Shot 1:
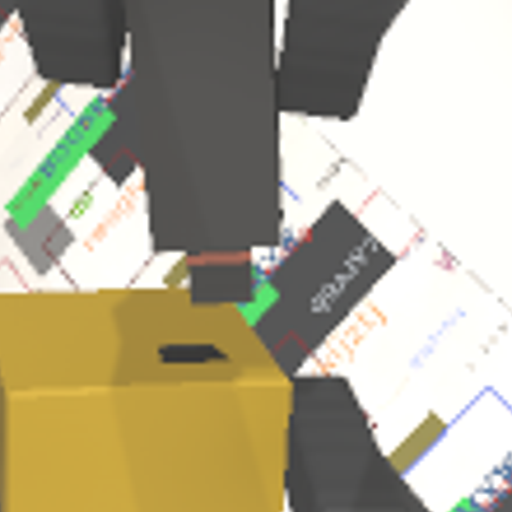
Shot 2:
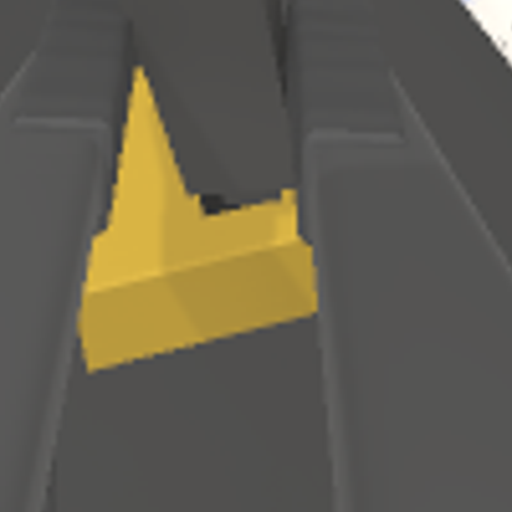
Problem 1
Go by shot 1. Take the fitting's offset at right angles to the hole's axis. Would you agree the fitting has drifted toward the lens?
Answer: Yes
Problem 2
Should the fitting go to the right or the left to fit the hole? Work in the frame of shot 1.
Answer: It should go to the left.
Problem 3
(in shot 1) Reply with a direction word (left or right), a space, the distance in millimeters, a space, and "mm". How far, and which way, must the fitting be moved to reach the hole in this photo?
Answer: left 2.9 mm
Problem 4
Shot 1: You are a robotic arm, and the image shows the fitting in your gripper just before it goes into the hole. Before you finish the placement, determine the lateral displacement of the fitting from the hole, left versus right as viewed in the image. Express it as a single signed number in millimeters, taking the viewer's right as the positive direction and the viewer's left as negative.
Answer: +2.9 mm
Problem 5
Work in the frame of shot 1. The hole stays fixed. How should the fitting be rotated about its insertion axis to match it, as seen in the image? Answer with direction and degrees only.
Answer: counterclockwise 17 degrees
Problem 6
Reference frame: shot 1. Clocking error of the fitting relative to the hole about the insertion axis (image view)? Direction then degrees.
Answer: CW 17 deg
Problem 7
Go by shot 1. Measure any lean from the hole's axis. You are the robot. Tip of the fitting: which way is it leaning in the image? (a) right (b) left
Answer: a
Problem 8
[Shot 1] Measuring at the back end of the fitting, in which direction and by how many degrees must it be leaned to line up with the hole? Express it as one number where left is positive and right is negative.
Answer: -7°
